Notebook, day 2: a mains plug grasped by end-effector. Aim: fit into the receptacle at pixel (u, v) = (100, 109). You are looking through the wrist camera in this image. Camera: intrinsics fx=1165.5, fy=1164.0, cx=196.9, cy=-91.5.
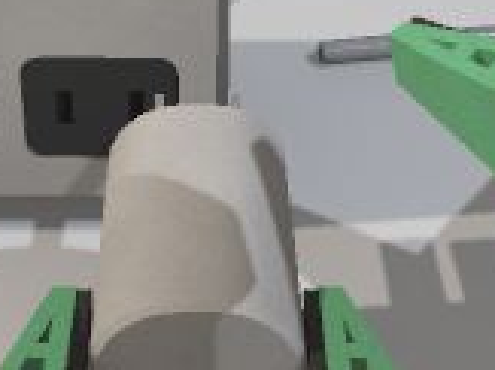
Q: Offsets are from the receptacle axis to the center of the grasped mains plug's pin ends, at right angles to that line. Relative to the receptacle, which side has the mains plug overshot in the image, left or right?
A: Right
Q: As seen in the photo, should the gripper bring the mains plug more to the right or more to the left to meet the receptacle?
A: It should bring it more to the left.
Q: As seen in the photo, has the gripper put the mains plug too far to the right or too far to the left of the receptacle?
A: It has put it too far to the right.
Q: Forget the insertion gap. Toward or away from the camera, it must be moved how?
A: Away from the camera
